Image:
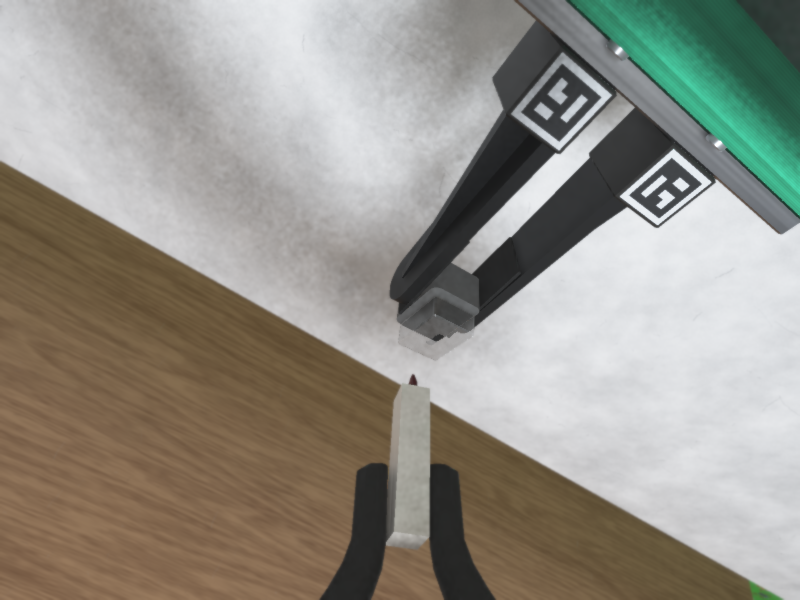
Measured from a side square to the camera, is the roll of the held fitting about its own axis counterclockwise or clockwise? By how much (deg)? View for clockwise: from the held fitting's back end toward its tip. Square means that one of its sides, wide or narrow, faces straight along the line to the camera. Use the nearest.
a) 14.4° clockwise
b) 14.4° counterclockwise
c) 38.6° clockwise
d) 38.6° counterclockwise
a
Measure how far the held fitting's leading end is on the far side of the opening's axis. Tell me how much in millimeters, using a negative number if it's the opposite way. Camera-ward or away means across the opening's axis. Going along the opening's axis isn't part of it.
5
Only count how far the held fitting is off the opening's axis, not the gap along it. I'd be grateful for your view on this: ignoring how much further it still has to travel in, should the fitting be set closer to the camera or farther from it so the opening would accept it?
closer
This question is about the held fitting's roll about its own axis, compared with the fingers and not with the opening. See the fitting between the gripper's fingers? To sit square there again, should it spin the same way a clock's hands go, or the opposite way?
It should spin the opposite way to a clock's hands, by 14.1°.
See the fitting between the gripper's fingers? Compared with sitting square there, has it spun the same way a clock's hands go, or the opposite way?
It has spun the same way as a clock's hands, by 14.1°.
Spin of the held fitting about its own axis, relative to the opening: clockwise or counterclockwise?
counterclockwise
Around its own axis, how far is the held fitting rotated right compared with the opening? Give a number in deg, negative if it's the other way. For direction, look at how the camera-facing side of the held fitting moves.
-19.1
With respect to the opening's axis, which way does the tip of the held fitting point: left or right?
left
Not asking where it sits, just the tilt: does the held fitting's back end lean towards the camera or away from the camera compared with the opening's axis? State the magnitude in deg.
5.4° towards
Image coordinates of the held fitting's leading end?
(412, 376)
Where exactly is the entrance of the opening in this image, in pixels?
(435, 339)
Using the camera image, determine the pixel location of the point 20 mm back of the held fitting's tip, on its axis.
(409, 437)
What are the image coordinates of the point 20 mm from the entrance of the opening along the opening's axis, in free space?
(430, 398)
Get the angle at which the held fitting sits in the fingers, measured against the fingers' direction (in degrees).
4.1
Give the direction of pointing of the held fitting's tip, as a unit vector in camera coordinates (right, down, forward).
[0.05, -0.71, 0.70]
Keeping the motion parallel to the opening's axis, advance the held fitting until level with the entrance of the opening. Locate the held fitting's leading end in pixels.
(415, 346)
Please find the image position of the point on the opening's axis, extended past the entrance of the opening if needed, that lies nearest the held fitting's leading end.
(432, 370)
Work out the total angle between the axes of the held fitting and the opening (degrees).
6.3
